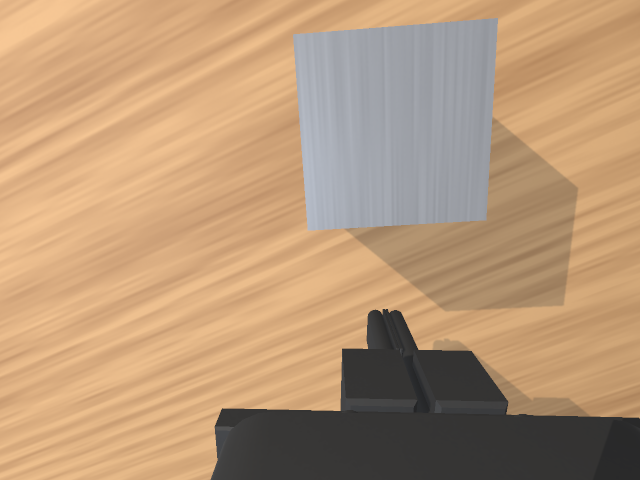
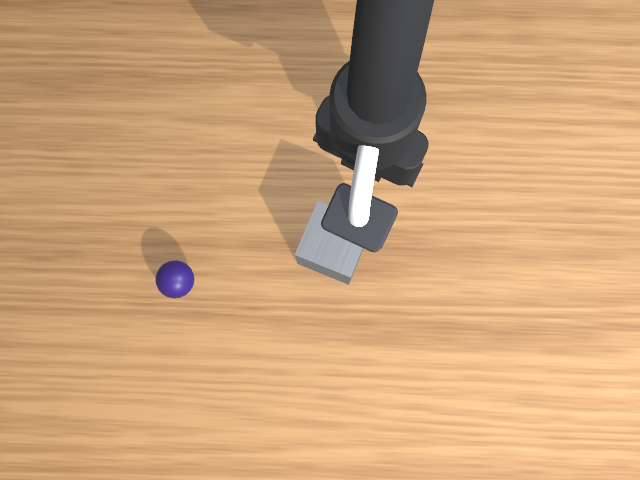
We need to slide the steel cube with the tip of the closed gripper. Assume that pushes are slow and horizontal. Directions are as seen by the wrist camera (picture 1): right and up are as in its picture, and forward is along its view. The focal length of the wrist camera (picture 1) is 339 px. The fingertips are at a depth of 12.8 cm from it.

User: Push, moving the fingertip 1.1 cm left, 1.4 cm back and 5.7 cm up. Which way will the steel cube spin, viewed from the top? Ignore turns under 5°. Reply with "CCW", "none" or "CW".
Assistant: CW

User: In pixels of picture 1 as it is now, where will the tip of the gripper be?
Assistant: (359, 167)

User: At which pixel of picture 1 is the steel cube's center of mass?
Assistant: (380, 137)

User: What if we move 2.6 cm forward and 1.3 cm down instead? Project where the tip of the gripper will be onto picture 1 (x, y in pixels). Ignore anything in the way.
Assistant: (373, 340)

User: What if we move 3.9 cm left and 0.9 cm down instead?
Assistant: (281, 350)

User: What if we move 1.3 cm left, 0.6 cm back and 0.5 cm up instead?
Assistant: (352, 317)
